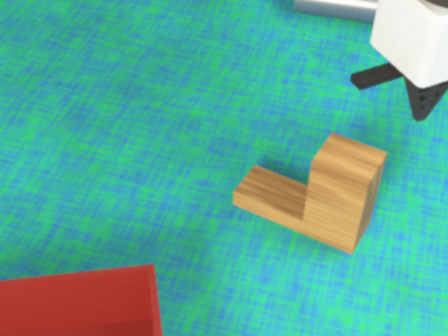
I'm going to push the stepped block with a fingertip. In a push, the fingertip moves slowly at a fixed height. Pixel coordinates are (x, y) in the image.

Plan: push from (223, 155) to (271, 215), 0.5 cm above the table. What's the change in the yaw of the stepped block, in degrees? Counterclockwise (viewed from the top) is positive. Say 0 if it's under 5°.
17

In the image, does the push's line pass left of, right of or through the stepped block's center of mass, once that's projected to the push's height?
Left of it

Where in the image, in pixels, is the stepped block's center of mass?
(328, 195)

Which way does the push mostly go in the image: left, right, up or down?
down
